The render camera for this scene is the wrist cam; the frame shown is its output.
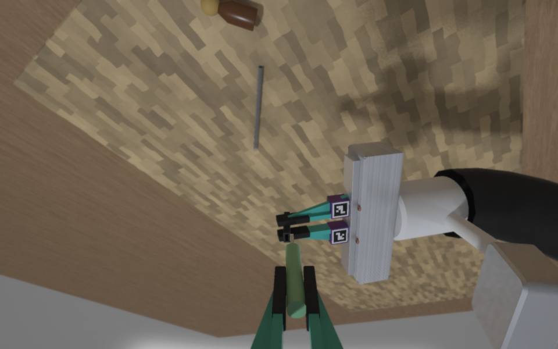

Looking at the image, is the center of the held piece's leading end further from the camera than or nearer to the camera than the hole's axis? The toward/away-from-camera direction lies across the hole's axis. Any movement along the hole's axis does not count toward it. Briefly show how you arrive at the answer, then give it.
Tip at (291, 237), hole at (286, 237)
Gap along the axis ≈ 43.8 mm
Pushed straight in, it lands at (291, 204)
Its miss has a component of 33.0 px nearer to the camera
Scale that way ≈ 1.05 px/mm
Offset = 33.0 / 1.05 = 31.4 mm
Answer: nearer

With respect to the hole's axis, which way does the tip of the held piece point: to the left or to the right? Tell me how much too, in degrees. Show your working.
Tip at (291, 237)
50 mm back along its center line: (295, 299)
If it were straight, that would be at (292, 301)
The difference has a component of 3.2 px to the right
At about 2.14 px/mm, that's 3.2 / 2.14 = 1.5 mm
Its back end leans asin(1.5 / 50) = 2° that way, so its tip points to the left
Answer: left, 2°

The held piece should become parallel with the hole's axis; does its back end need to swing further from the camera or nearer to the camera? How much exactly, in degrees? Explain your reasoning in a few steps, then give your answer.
If it were straight, the held piece would be seen about 36° from end-on
It's seen about 34° from end-on
Its back end leans 36 - 34 = 2° nearer to the camera, so its tip points further from the camera
Answer: further, 2°

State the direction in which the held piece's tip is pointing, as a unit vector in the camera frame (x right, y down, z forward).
[0.01, -0.36, 0.93]

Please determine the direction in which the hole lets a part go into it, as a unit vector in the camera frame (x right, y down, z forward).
[0.04, -0.38, 0.92]
